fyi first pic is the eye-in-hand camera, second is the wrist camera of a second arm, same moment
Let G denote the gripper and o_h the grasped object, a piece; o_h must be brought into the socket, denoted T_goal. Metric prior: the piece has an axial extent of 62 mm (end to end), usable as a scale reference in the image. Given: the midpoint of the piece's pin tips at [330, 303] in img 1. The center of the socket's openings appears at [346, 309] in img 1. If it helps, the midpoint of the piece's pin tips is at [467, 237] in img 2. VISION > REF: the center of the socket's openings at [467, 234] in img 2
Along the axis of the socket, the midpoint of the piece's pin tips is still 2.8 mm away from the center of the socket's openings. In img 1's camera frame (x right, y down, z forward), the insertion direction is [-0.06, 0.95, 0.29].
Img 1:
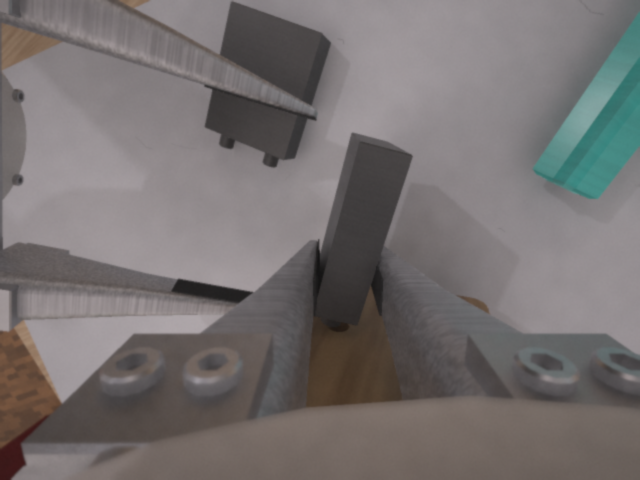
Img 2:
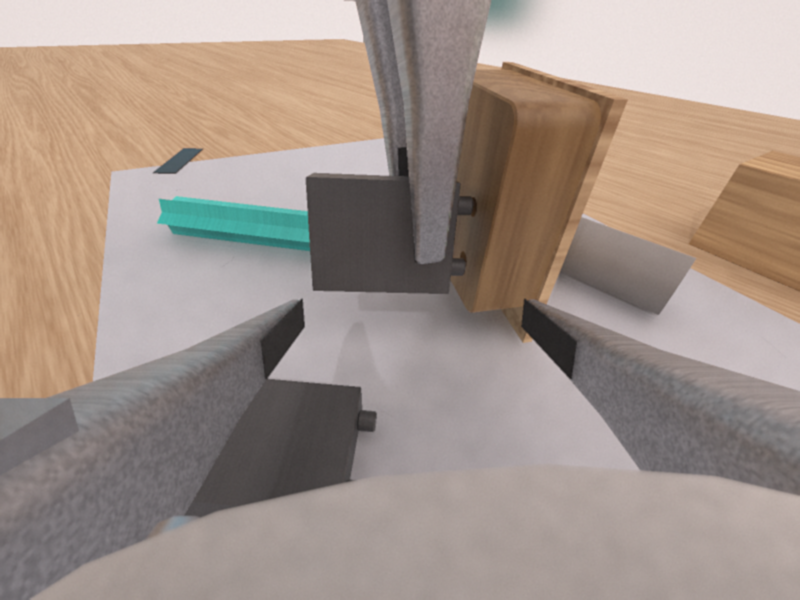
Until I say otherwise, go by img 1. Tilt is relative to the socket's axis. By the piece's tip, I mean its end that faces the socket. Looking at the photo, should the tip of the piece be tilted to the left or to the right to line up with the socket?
To the right.

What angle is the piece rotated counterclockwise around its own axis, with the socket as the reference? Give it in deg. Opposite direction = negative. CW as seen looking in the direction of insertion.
15

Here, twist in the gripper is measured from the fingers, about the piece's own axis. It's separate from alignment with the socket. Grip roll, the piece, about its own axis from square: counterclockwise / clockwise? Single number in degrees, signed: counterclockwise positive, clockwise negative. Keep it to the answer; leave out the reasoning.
-1

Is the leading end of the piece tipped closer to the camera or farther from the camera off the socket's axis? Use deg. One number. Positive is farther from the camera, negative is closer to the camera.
3

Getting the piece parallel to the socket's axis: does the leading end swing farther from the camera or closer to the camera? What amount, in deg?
Closer, 3°

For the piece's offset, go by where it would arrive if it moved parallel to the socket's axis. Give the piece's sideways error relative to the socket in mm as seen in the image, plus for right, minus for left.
-6 mm

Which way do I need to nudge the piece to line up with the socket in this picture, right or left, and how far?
Right, 6 mm
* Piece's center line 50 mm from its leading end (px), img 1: [366, 178]
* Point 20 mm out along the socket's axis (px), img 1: [349, 261]
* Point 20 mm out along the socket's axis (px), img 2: [422, 238]
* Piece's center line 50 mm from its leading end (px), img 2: [343, 233]
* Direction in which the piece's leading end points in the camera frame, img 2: [1.00, 0.02, 0.05]
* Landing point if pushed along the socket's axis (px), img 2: [473, 237]
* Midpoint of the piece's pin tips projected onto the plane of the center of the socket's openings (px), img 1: [330, 309]
